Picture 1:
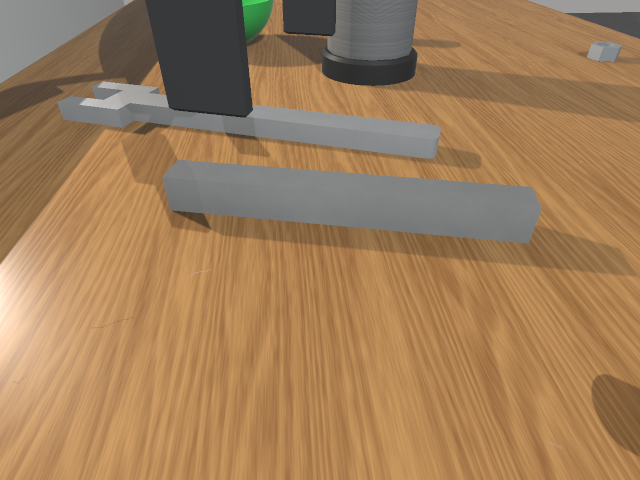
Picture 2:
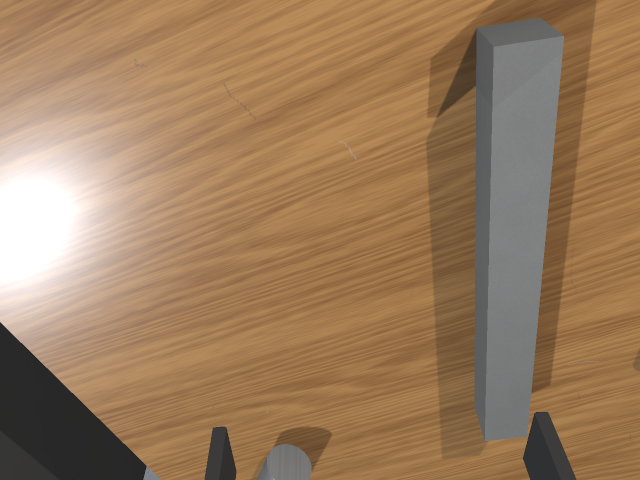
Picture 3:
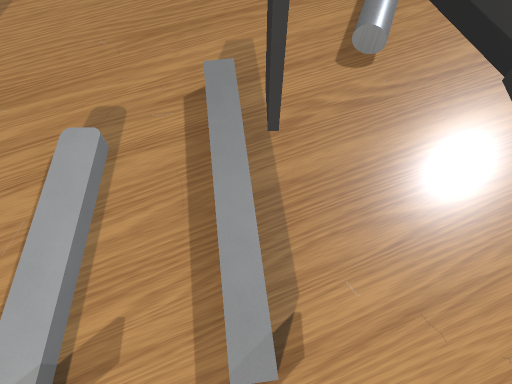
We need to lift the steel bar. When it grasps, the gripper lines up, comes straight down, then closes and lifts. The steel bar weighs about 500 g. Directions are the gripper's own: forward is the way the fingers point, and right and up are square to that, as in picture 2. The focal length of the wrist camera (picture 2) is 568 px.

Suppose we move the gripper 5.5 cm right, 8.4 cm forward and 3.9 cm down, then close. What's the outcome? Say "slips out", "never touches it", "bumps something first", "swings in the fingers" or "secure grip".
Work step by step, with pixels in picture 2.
Open fingertips: [401, 319] and [582, 310]
Their height above the table: 0.3 cm
Way in: clear.
The fingers overlap it by 1.7 cm from their tips.
Width at the pads: 1.9 cm
Once gripped, the pads press on it head-on.
Weight: about 500 g
Center of mass: [506, 272], 2.8 cm horizontally from the middle of where it's gripped
The pads can hold that.
Answer: secure grip
